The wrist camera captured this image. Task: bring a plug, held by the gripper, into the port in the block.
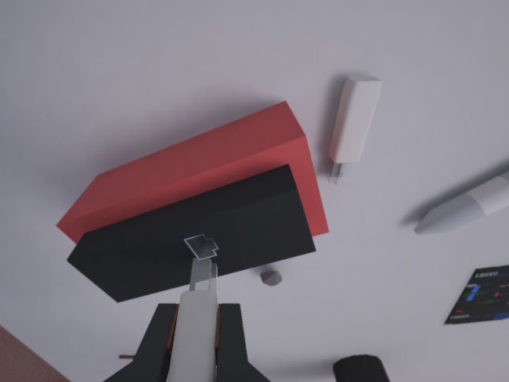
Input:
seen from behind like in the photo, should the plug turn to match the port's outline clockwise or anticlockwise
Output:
anticlockwise

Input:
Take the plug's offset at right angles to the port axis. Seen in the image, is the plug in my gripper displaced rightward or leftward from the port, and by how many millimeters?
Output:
Rightward, 1.9 mm

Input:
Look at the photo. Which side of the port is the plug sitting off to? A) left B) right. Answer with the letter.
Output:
B

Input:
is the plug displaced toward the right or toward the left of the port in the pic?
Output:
toward the right

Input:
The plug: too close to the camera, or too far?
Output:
Too far

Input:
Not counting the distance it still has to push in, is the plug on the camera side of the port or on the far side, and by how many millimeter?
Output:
On the far side, 3.2 mm.
